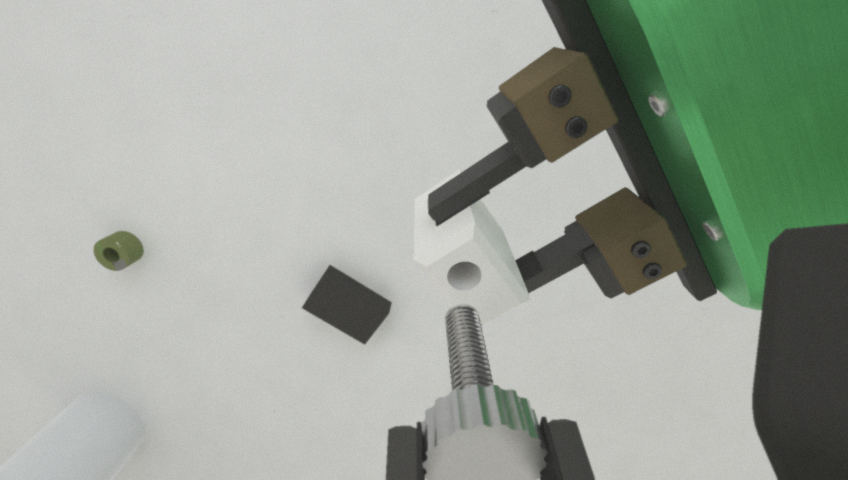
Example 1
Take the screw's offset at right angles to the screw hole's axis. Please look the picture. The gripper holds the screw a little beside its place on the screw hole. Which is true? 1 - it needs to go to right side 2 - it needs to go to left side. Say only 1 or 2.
1

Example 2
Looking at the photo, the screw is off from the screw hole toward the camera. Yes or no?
No

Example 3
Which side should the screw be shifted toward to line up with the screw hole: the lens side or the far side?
the lens side

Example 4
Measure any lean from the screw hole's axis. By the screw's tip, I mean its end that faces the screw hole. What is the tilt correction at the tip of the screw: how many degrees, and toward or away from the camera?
1.6° away from the camera

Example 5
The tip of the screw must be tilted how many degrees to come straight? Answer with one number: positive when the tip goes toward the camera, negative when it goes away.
-1.6°

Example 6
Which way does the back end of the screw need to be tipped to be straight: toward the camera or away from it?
The back end needs to be tipped toward the camera.
